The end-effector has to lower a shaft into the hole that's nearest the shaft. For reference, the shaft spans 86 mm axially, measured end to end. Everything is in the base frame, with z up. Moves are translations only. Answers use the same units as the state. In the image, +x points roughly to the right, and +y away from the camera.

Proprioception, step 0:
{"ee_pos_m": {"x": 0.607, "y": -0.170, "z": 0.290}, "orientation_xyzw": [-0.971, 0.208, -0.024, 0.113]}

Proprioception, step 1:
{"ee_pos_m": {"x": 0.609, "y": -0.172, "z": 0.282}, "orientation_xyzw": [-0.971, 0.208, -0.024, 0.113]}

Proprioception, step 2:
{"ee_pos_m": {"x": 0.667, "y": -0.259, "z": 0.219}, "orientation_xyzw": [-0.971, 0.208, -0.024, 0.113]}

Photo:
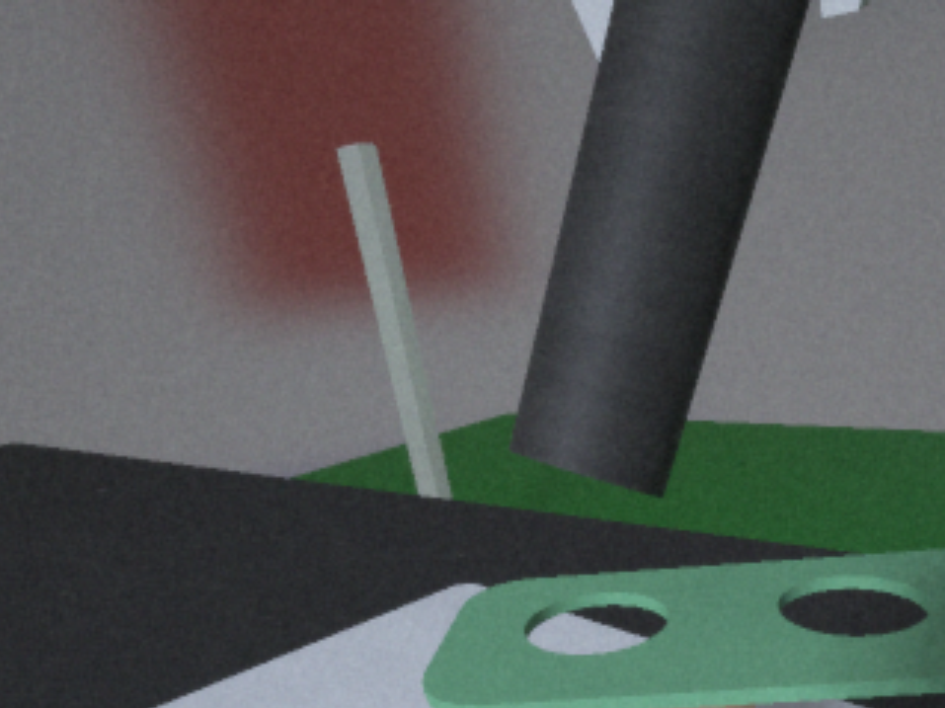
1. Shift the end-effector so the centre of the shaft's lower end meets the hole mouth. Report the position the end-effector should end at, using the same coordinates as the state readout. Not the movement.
{"x": 0.666, "y": -0.257, "z": 0.198}

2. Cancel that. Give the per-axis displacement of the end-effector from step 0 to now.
{"x": 0.060, "y": -0.089, "z": -0.071}

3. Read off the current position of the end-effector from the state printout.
{"x": 0.667, "y": -0.259, "z": 0.219}

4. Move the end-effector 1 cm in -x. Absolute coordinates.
{"x": 0.657, "y": -0.259, "z": 0.219}
